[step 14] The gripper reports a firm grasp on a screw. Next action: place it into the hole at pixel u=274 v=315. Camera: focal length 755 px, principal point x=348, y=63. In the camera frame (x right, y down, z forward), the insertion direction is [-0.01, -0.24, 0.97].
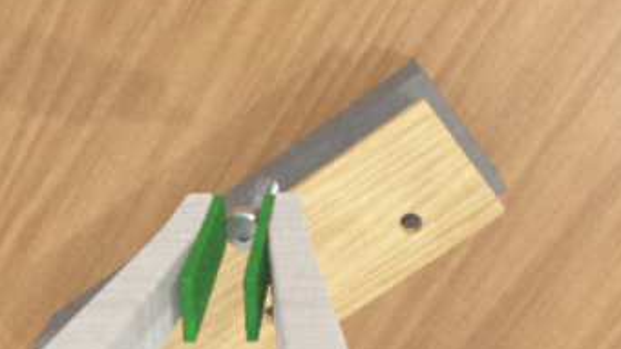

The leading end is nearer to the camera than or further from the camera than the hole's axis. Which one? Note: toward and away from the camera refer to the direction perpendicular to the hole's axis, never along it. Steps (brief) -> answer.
Leading end at x=267, y=187, hole at x=274, y=315
Gap along the axis ≈ 3.0 mm
Pushed straight in, it lands at x=268, y=183
Its miss has a component of 128.9 px nearer to the camera
Scale that way ≈ 3.38 px/mm
Offset = 128.9 / 3.38 = 38.1 mm
Answer: Nearer

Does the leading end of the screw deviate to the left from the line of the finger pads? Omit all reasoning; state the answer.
No

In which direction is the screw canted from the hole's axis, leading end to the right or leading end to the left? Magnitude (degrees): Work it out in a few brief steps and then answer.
Leading end at x=267, y=187
20 mm back along its center line: x=248, y=221
If it were straight, that would be at x=259, y=221
The difference has a component of 10.5 px to the left
At about 4.28 px/mm, that's 10.5 / 4.28 = 2.5 mm
Its rear end leans asin(2.5 / 20) = 7° that way, so its leading end points to the right
Answer: Right, 7°

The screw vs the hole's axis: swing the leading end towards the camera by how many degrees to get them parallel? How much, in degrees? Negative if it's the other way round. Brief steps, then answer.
Leading end at x=267, y=187
20 mm back along its center line: x=248, y=221
If it were straight, that would be at x=259, y=221
The difference has a component of 2.2 px further from the camera
At about 3.93 px/mm, that's 2.2 / 3.93 = 0.6 mm
Its rear end leans asin(0.6 / 20) = 2° that way, so its leading end points nearer to the camera
Answer: -2
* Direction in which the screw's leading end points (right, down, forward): [0.12, -0.24, 0.96]
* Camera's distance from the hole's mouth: 22.1 cm
